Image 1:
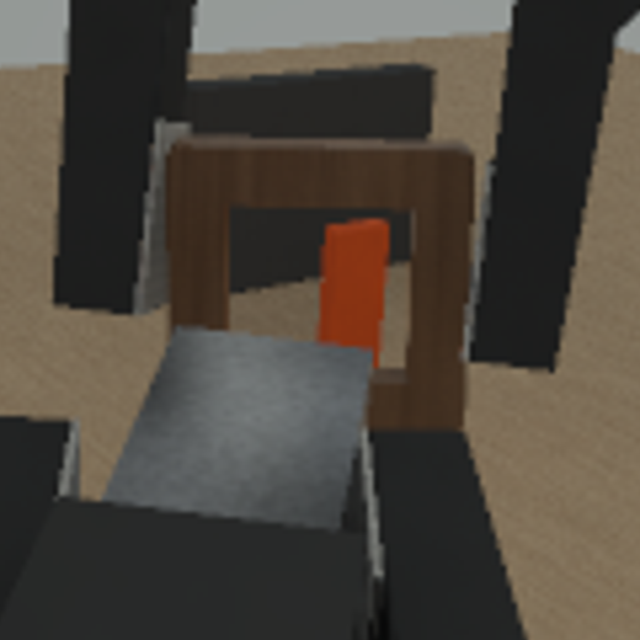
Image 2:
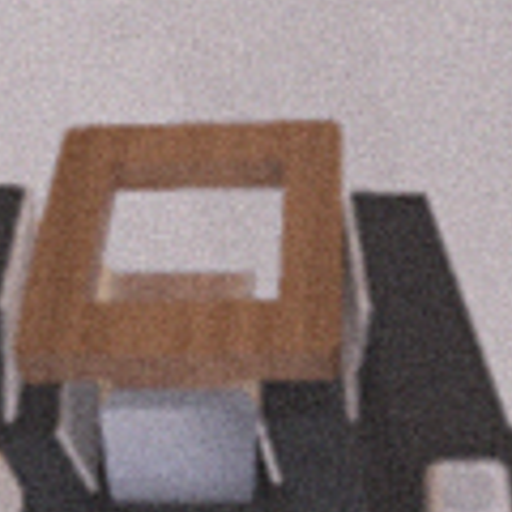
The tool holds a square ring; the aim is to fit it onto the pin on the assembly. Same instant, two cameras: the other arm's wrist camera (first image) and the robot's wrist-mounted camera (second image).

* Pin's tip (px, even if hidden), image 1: (272, 413)
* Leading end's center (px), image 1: (318, 296)
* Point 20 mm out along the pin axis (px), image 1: (299, 318)
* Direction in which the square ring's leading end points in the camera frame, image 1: [0.02, 0.26, -0.96]
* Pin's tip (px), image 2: (181, 330)
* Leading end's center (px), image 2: (193, 256)
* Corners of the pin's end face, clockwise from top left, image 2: (121, 273), (244, 273), (245, 390), (112, 391)
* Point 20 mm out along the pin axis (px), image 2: (178, 249)
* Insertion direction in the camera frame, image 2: [-0.05, 0.67, 0.74]
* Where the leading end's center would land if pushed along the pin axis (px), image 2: (195, 345)
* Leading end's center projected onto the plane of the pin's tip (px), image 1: (291, 398)

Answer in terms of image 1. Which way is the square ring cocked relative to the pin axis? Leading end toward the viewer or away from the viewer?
Toward

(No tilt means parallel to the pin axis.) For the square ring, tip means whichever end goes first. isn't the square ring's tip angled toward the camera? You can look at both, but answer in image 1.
yes

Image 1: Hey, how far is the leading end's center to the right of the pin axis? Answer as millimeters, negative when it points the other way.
1

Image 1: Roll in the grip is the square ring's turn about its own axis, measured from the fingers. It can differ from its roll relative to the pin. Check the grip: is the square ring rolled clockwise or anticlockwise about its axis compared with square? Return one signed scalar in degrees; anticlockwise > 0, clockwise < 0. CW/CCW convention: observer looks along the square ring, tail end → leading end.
-4.3

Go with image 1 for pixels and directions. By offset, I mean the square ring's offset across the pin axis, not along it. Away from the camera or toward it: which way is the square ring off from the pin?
toward

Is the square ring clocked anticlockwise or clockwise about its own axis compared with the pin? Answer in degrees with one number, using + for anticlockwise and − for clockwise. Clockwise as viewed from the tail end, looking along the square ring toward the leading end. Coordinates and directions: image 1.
-3.5
